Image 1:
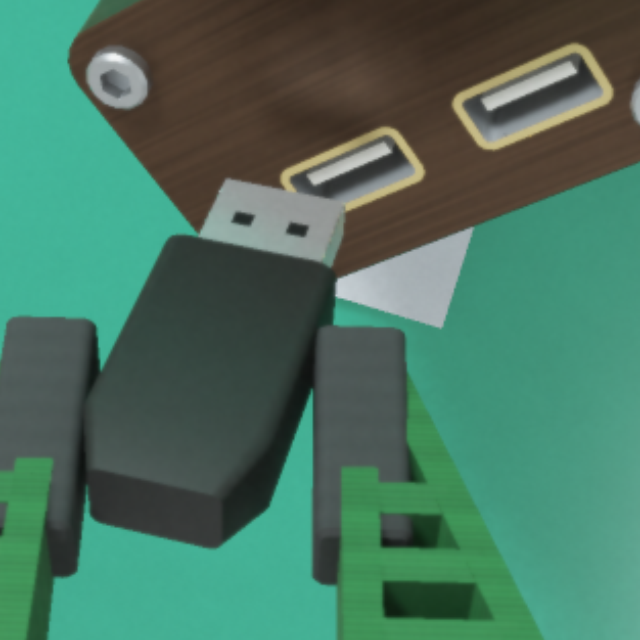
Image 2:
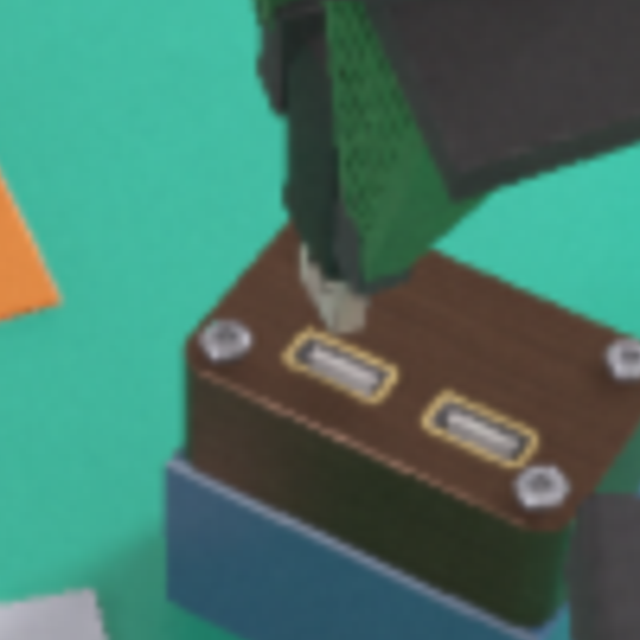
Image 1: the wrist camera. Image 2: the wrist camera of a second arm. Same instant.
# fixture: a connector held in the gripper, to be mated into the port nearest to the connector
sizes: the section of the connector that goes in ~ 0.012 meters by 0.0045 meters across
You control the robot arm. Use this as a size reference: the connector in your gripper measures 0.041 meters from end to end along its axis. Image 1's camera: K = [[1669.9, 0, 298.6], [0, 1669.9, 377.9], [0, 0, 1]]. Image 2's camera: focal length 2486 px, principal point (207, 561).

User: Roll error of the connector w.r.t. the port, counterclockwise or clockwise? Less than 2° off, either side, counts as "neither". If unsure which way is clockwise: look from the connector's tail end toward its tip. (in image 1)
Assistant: clockwise
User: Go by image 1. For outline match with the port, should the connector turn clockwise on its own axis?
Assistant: no
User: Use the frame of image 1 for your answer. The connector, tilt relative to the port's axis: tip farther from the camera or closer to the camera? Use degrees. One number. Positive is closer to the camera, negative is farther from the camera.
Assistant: 0.0
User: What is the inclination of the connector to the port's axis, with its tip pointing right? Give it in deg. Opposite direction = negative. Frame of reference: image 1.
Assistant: 0.0
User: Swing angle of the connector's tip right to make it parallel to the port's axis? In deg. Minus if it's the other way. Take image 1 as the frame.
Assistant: 0.0
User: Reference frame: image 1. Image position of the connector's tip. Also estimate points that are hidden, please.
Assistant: (284, 207)
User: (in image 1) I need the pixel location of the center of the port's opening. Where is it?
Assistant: (351, 175)
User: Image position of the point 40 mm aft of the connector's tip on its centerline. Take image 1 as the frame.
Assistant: (156, 504)
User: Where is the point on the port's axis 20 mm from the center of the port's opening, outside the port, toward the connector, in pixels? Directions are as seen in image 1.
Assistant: (301, 302)
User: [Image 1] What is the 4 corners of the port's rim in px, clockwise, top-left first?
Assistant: (286, 177), (389, 132), (418, 173), (315, 215)
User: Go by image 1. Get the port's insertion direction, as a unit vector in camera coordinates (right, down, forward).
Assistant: [0.25, -0.67, 0.70]
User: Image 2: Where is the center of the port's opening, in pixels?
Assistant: (340, 366)
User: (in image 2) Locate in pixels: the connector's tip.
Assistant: (331, 300)
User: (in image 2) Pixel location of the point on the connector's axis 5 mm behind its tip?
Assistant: (333, 274)
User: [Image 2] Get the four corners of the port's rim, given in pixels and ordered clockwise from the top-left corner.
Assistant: (309, 334), (393, 372), (373, 398), (288, 359)
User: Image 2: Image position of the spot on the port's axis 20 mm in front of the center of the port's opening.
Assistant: (348, 258)
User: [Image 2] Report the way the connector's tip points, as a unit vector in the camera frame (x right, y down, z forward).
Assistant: [-0.01, 0.61, 0.79]
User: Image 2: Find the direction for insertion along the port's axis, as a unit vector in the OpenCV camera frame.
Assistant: [-0.01, 0.61, 0.79]
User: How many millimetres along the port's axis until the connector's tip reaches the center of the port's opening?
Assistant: 7.3 mm
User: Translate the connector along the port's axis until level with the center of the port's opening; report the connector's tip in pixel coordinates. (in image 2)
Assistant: (329, 339)
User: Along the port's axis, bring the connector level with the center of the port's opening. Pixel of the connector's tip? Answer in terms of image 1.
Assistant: (303, 163)
